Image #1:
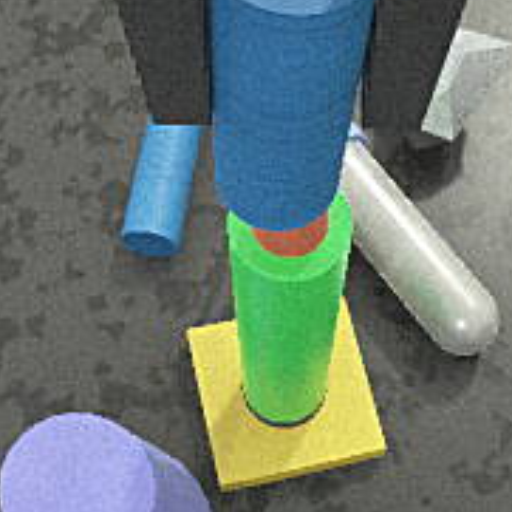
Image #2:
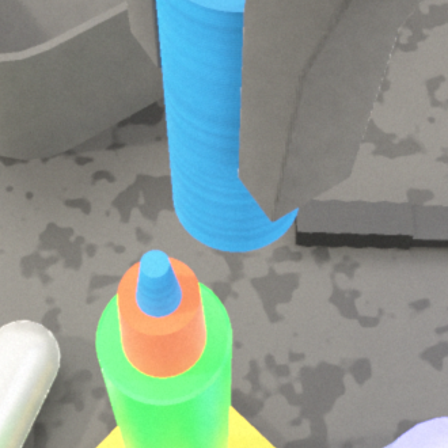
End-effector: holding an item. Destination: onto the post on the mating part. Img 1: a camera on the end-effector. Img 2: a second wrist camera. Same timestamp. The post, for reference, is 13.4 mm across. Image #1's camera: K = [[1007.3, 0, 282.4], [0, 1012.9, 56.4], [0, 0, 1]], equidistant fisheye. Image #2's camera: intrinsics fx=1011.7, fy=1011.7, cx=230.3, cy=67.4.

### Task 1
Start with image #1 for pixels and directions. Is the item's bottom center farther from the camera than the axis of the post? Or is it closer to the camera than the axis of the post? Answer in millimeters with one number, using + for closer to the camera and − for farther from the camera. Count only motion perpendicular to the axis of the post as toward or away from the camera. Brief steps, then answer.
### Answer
Image #1: bottom at (277, 175), post at (292, 140)
Image #2: bottom at (236, 195), post at (154, 263)
Let g be the gap along the axis, d the offset away from image #1's camera, and s the offset to the right in image #1
s ≈ -2.1 mm
In image #1 it looks -4.6 mm out along the axis: 0.51 g + 0.86 d + 0.01 s = -4.6
In image #2 it looks 7.1 mm out along the axis: 0.41 g - 0.37 d + 0.83 s = 7.1
Solving: g = 10.9 mm, d = -11.8 mm
So: 11.8

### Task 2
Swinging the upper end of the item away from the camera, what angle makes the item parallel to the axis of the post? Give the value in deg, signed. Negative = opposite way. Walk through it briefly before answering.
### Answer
If it were straight, the item would be seen about 28° from end-on
It's seen about 28° from end-on
Its upper end leans 28 - 28 = 0°
So: 0

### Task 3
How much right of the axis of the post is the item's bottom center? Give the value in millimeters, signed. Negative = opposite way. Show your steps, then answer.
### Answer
Bottom at (277, 175), post at (292, 140)
Gap along the axis ≈ 10.9 mm
Pushed straight on, it lands at (276, 212)
Its miss has a component of 14.3 px left
Scale that way ≈ 6.97 px/mm
Offset = 14.3 / 6.97 = 2.1 mm
So: -2.1

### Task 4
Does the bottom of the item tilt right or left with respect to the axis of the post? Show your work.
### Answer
Bottom at (277, 175)
30 mm back along its center line: (288, 44)
If it were straight, that would be at (278, 40)
The difference has a component of 10.0 px right
At about 9.41 px/mm, that's 10.0 / 9.41 = 1.1 mm
Its upper end leans asin(1.1 / 30) = 2° that way, so its bottom points left
So: Left

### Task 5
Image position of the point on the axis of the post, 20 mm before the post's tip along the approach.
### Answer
(295, 62)

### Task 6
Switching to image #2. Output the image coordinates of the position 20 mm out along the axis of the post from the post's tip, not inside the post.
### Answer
(146, 194)

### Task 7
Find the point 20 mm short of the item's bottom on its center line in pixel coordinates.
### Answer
(237, 107)

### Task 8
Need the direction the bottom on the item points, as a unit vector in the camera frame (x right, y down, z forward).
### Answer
[0.00, 0.61, 0.80]

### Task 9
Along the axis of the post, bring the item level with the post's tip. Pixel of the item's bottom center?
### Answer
(235, 232)
